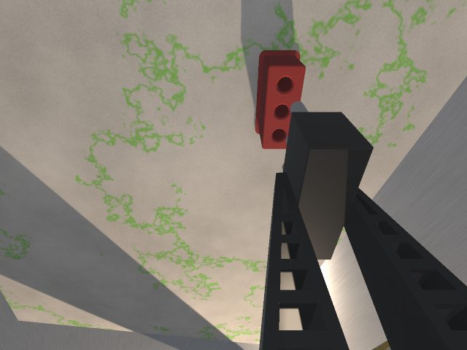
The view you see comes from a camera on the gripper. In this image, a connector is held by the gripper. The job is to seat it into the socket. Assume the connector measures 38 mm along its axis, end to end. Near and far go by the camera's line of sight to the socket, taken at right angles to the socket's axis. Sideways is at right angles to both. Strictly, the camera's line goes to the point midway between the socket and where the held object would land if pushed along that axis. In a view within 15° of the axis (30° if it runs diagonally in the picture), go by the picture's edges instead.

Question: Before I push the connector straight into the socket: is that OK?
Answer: Yes. It's lined up and straight, so push it straight in.

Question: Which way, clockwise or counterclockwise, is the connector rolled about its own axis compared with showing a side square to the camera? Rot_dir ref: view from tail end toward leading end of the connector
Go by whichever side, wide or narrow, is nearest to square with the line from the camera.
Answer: Clockwise

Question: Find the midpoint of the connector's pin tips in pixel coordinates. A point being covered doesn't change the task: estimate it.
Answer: (292, 139)

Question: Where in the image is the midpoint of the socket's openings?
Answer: (281, 111)

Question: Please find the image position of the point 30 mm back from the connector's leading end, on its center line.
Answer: (313, 192)

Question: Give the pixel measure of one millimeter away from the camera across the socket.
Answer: 2.0

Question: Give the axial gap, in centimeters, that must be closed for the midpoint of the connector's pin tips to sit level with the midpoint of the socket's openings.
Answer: 2.72 cm

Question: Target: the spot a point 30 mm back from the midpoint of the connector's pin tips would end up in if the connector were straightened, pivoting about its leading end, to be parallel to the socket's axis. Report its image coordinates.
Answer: (313, 192)

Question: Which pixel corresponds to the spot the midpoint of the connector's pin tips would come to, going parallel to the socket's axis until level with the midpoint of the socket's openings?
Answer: (280, 111)

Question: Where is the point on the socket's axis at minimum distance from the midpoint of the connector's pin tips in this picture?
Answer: (293, 140)
